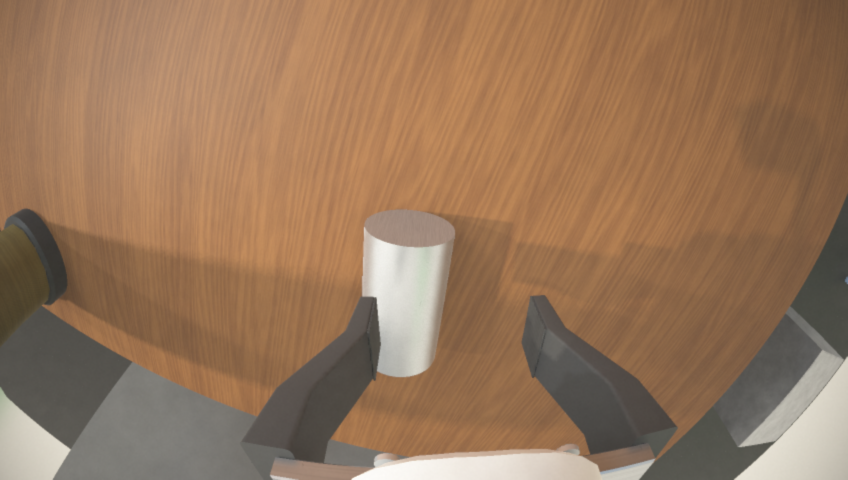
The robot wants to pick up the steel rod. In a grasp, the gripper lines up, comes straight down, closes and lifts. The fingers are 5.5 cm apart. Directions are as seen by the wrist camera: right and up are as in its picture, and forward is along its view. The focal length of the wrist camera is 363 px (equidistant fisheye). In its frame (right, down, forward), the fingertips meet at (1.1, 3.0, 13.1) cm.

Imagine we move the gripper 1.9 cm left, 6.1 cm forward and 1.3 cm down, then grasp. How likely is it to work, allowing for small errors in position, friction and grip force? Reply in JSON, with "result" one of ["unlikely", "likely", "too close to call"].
{"result": "too close to call"}

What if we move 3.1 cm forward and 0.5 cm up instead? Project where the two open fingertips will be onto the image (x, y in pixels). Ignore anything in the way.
(387, 296) and (507, 296)
